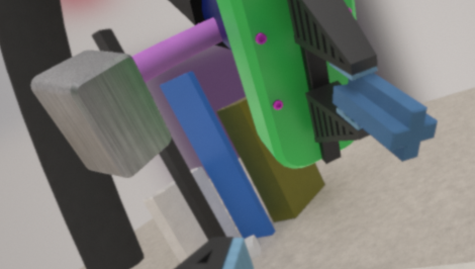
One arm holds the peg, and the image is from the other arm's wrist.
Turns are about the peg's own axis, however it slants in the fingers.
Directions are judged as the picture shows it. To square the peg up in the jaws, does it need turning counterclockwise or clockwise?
counterclockwise

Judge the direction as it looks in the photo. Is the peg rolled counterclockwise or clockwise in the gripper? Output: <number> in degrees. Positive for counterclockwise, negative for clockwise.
-12.6

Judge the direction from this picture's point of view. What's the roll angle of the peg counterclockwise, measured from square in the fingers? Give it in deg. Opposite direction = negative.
-12.6
